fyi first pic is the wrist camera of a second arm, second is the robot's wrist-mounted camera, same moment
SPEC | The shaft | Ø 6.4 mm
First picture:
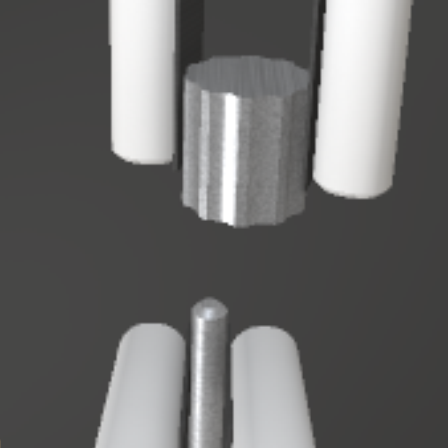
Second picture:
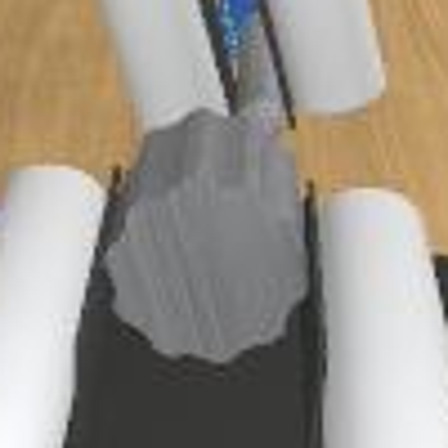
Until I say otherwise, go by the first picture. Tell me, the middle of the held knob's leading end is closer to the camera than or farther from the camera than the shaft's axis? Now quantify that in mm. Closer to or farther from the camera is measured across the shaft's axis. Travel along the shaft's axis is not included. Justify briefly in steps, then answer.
The first picture: leading end at (244, 197), shaft at (209, 303)
The second picture: leading end at (213, 193), shaft at (260, 127)
Let g be the gap along the axis, d the offset away from the first picture's camera, and s the offset to the right in the first picture
s ≈ 5.2 mm
In the first picture it looks 17.7 mm out along the axis: 0.85 g + 0.52 d - 0.01 s = 17.7
In the second picture it looks 7.5 mm out along the axis: 0.36 g + 0.91 d + 0.2 s = 7.5
Solving: g = 21.8 mm, d = -1.5 mm
So: 1.5 mm closer

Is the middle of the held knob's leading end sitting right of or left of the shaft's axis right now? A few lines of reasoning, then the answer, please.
Leading end at (244, 197), shaft at (209, 303)
Gap along the axis ≈ 21.7 mm
Pushed straight on, it lands at (238, 308)
Its miss has a component of 29.0 px right
Scale that way ≈ 5.6 px/mm
Offset = 29.0 / 5.6 = 5.2 mm
So: Right

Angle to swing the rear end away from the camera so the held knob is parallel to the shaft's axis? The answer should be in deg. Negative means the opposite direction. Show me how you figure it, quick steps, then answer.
If it were straight, the held knob would be seen about 65° from end-on
It's seen about 64° from end-on
Its rear end leans 65 - 64 = 1° closer to the camera, so its leading end points farther from the camera
So: +1

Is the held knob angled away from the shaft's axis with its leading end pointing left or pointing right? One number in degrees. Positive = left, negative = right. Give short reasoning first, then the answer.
Leading end at (244, 197)
20 mm back along its center line: (249, 84)
If it were straight, that would be at (249, 83)
The difference has a component of 0.2 px left
At about 6.34 px/mm, that's 0.2 / 6.34 = 0.0 mm
Its rear end leans asin(0.0 / 20) = 0° that way
So: 0
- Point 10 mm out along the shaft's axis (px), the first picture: (211, 254)
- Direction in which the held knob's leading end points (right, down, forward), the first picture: [-0.03, 0.85, 0.53]
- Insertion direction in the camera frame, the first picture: [-0.03, 0.86, 0.50]
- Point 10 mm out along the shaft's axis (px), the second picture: (260, 157)
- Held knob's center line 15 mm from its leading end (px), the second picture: (208, 247)
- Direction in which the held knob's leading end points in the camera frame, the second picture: [0.00, -0.34, 0.94]
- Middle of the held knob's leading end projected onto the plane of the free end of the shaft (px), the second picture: (217, 125)
